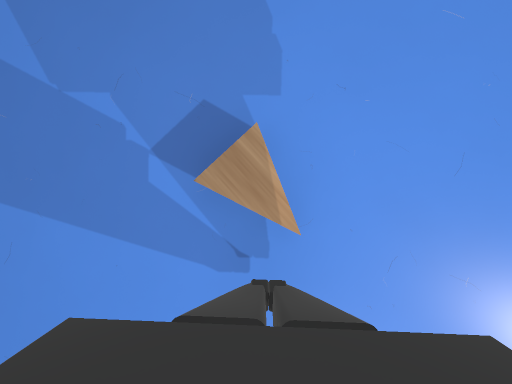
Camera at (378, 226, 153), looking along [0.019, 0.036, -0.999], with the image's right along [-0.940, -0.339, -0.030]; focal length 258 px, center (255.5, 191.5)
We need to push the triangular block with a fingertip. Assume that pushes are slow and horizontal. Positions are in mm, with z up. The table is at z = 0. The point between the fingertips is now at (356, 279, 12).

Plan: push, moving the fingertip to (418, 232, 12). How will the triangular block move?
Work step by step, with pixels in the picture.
The push goes from (268, 288) to (191, 169).
In the picture, it goes mostly up.
The center of mass is at (251, 179).
The push's line passes left of the center of mass.
Pushing up, left of the center of mass, turns it clockwise.
Answer: It slides, and turns clockwise by about 20° (seen from above).

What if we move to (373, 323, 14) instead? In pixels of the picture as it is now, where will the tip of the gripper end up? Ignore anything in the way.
(211, 352)
